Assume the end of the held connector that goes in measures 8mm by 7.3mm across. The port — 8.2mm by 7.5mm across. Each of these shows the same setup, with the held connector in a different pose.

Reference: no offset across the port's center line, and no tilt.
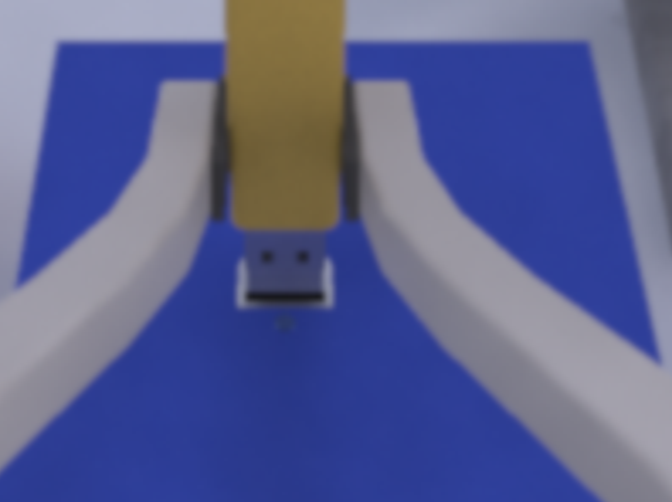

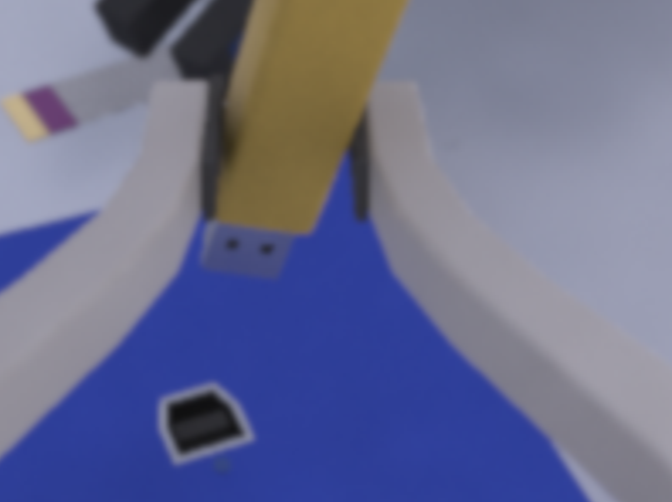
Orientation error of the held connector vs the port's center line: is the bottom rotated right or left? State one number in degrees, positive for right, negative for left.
-8.1
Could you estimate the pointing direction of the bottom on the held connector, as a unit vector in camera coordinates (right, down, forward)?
[-0.21, 0.63, 0.75]

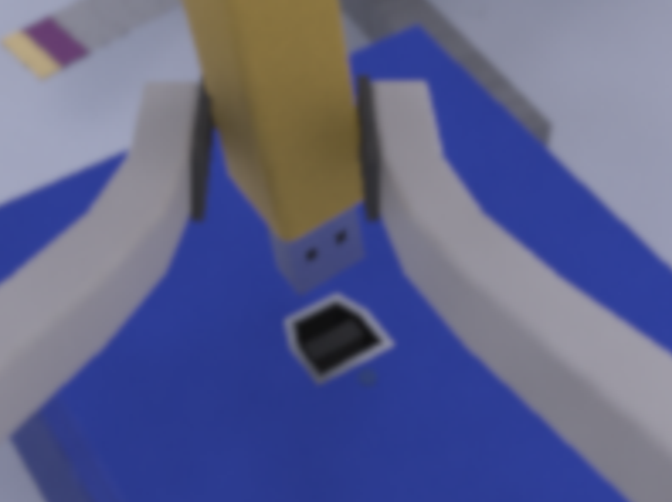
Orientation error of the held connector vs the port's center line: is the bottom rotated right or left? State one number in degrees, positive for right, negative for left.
7.9
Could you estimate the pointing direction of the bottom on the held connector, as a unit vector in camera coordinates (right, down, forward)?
[0.14, 0.68, 0.72]
